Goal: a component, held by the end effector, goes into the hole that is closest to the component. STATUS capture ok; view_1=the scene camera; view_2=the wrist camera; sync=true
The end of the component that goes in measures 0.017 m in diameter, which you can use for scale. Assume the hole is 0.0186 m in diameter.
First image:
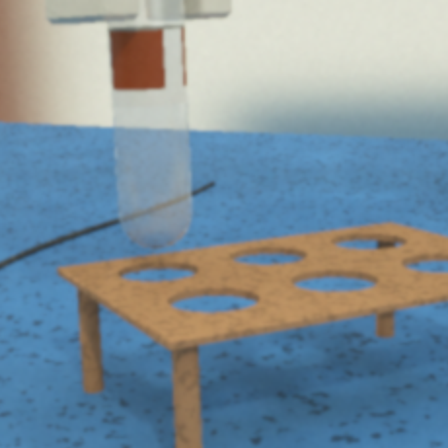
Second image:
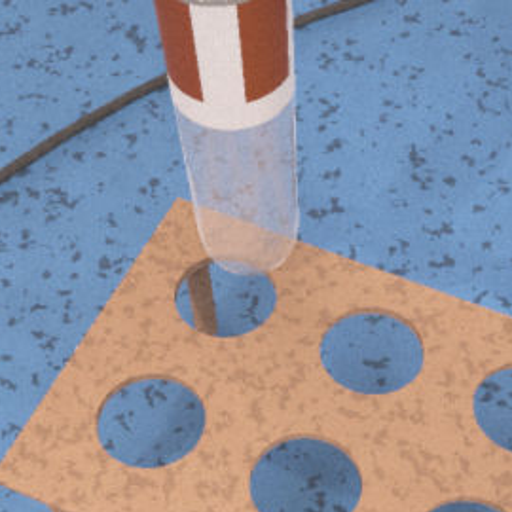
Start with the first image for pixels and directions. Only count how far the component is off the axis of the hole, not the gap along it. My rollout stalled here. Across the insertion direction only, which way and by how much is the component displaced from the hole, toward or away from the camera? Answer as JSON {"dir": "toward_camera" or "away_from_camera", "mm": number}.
{"dir": "away_from_camera", "mm": 6.7}

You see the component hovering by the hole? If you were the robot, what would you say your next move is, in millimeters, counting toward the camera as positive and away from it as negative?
+6.7 mm

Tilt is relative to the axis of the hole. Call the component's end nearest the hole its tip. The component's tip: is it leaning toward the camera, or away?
away

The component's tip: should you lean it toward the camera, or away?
toward
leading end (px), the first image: [157, 246]
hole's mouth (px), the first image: [158, 271]
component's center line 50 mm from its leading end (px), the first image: [145, 26]
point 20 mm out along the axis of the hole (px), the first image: [154, 184]
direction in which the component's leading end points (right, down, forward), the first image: [0.05, 0.96, 0.27]
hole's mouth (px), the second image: [225, 295]
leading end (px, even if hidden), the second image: [252, 257]
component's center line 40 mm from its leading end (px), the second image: [227, 35]
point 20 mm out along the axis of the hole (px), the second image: [215, 207]
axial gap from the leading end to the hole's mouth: 4.3 mm
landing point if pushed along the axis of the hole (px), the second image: [253, 274]
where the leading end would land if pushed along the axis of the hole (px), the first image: [158, 264]

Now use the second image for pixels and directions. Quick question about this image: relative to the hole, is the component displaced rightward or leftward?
It's displaced rightward.

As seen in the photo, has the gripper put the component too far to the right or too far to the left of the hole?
It has put it too far to the right.
